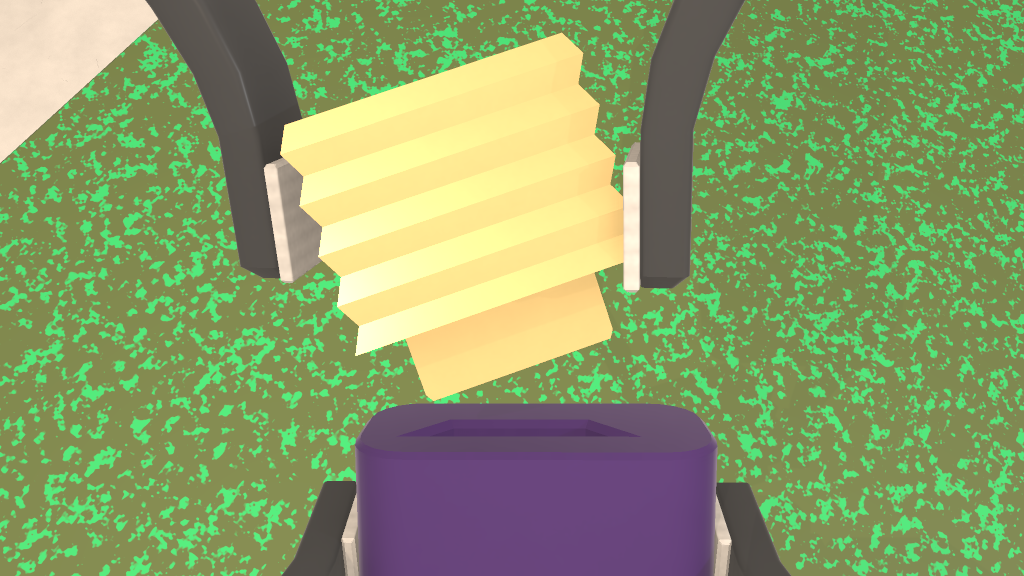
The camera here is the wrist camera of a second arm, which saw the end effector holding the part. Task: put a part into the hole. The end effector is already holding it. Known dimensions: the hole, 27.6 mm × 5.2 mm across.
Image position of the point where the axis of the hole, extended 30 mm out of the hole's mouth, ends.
[517, 204]
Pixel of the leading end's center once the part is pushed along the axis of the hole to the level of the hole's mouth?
[521, 443]
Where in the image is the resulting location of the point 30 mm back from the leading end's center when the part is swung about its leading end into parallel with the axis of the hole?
[519, 123]
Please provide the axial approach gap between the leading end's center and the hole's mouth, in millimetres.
10 mm
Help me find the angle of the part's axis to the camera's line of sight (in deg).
76.9 degrees
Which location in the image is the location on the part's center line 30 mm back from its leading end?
[441, 136]
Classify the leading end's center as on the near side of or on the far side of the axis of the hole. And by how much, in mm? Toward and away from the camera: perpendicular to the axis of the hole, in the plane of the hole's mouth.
near side, 6 mm
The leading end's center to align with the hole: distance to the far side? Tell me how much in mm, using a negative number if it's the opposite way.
6
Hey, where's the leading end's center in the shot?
[521, 366]
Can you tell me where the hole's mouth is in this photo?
[519, 427]
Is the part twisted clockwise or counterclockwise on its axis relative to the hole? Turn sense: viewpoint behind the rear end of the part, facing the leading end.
counterclockwise
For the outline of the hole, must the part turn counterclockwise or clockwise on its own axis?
clockwise
